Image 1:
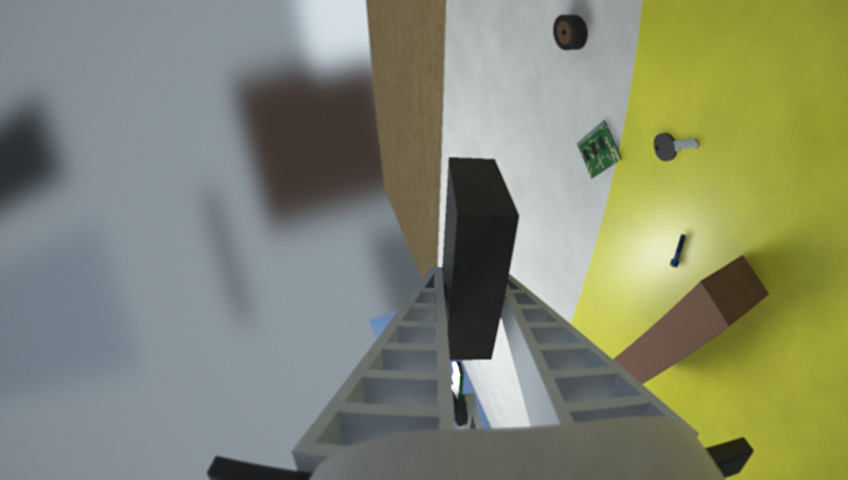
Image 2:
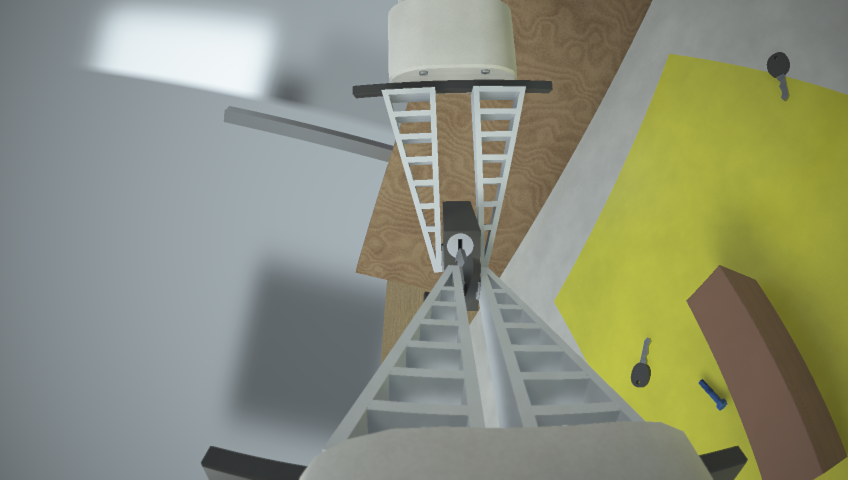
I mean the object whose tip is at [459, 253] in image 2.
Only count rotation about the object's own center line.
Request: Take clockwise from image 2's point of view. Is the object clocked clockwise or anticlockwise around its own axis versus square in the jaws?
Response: Clockwise
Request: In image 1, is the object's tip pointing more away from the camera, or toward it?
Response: Toward
